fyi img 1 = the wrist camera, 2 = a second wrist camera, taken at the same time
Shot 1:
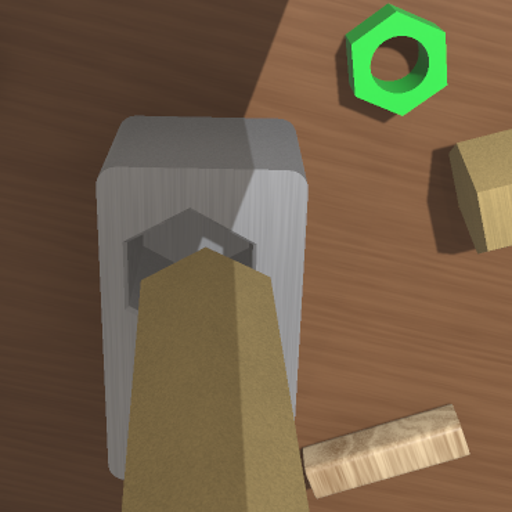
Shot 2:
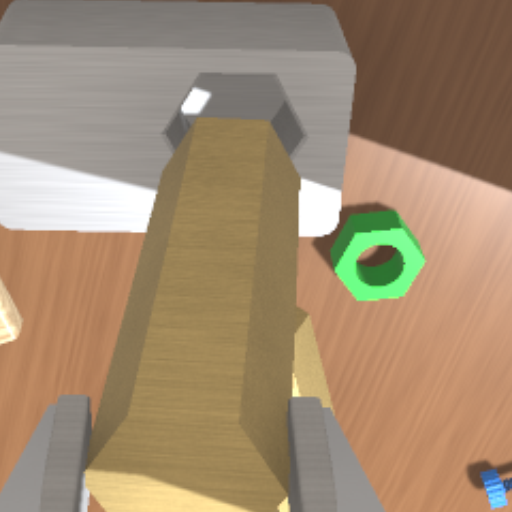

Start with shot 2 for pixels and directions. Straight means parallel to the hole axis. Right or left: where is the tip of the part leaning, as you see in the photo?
right

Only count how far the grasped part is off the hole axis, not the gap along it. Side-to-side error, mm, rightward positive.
-1.7 mm

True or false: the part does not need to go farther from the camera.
True

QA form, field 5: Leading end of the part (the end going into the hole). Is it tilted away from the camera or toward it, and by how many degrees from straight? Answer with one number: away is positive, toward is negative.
-3°

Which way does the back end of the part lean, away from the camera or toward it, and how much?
Away from the camera, 3 degrees.

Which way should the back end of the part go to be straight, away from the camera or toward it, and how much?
Toward the camera, 3 degrees.
